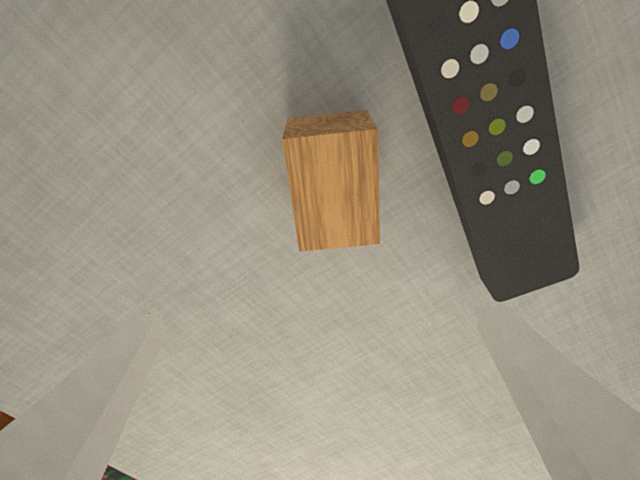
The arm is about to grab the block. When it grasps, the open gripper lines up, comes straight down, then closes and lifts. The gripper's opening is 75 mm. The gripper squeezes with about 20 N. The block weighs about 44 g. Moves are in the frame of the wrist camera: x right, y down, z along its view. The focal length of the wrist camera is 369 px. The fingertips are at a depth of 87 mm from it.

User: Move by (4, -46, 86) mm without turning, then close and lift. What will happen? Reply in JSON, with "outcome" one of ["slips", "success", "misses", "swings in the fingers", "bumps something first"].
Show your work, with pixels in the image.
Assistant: Open fingertips: (249, 183) and (409, 180)
Their height above the table: 21 mm
Way in: clear.
The fingers overlap it by 15 mm from their tips.
Width at the pads: 38 mm
Once gripped, the pads press on it about 5° from head-on.
Weight: about 44 g
Center of mass: (333, 180), 1 mm horizontally from the middle of where it's gripped
The pads can hold that.
Answer: {"outcome": "success"}
